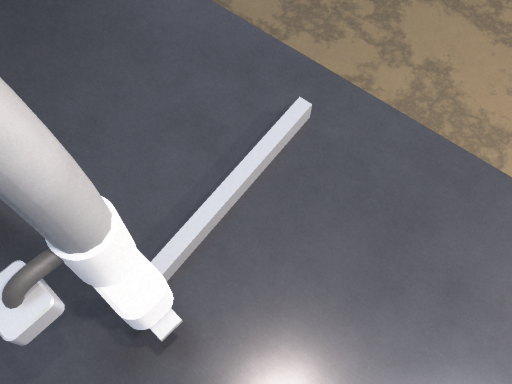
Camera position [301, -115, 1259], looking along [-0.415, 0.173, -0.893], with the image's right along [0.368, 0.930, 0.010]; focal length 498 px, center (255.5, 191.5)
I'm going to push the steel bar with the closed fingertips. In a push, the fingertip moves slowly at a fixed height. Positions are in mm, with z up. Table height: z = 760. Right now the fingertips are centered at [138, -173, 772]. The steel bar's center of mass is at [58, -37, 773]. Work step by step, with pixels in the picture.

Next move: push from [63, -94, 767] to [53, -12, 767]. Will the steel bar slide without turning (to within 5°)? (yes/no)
Center of mass: [236, 184]
Path: [189, 207] to [255, 175]
Looking along the push, its line passes 3 mm left of the center of mass.
That leaves almost no lever to turn it.
Answer: yes
